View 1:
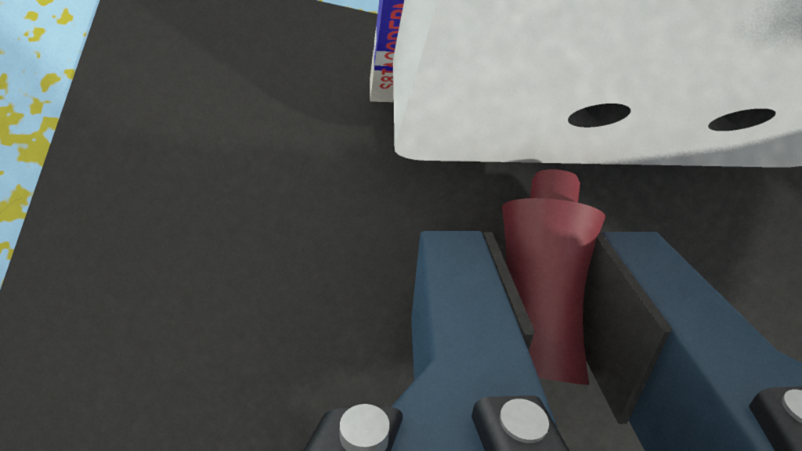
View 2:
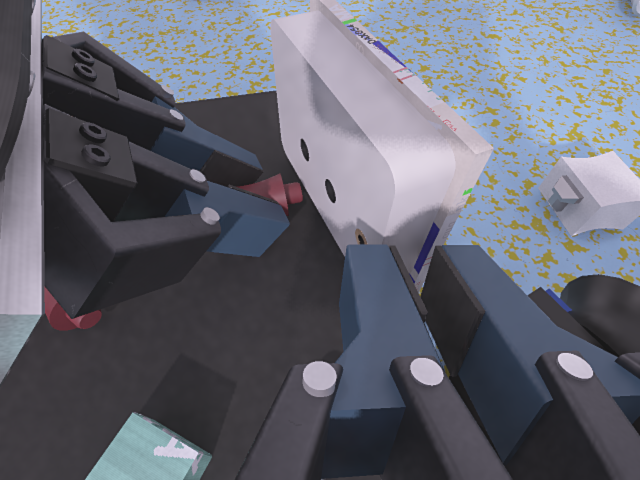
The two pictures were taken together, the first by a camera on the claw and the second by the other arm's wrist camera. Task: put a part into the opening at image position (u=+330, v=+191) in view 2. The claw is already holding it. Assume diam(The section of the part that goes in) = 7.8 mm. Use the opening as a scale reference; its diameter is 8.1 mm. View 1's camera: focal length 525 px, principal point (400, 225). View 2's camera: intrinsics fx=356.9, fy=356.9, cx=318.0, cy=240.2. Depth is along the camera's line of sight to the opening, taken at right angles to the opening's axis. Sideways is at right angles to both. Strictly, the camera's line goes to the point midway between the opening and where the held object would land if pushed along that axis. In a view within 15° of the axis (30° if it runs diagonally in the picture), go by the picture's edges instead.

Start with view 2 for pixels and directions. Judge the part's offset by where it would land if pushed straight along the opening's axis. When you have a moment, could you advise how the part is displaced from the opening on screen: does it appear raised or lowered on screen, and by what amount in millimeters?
Raised, 3.0 mm

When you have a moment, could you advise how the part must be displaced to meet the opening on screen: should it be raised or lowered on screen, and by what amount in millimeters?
Lowered, 3.0 mm

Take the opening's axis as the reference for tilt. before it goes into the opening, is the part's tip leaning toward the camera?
yes

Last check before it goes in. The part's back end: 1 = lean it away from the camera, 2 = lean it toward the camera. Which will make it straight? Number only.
2

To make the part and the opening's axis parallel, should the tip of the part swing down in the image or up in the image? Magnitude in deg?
Up, 7°

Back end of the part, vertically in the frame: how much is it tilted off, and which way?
7°, up

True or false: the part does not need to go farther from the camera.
True

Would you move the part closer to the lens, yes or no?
Yes

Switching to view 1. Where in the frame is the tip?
(556, 176)

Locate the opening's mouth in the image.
(740, 120)

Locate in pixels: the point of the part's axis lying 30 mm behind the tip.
(536, 355)

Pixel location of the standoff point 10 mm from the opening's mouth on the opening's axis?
(751, 188)

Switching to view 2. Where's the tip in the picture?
(300, 191)

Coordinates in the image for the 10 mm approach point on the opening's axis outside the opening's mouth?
(301, 200)

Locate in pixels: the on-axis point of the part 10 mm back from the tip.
(275, 196)

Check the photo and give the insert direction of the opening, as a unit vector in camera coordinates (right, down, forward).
[0.91, -0.33, 0.24]

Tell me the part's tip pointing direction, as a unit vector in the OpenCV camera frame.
[0.97, -0.21, 0.11]

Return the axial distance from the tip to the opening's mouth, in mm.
2.8 mm

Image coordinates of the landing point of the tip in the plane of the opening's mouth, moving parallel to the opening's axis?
(307, 189)

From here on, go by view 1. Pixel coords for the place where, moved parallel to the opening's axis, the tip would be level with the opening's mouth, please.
(555, 160)
